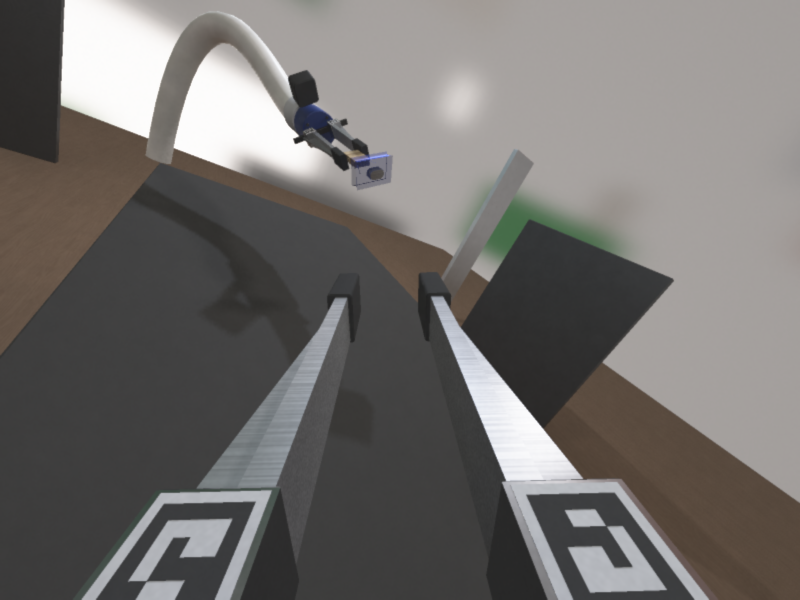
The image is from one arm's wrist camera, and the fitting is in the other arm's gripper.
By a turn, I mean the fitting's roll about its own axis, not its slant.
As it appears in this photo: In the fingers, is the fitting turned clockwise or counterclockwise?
clockwise
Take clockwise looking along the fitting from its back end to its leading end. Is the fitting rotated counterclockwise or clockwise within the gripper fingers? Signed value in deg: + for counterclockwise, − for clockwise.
13
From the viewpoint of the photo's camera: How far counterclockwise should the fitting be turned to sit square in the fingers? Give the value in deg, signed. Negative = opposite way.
13
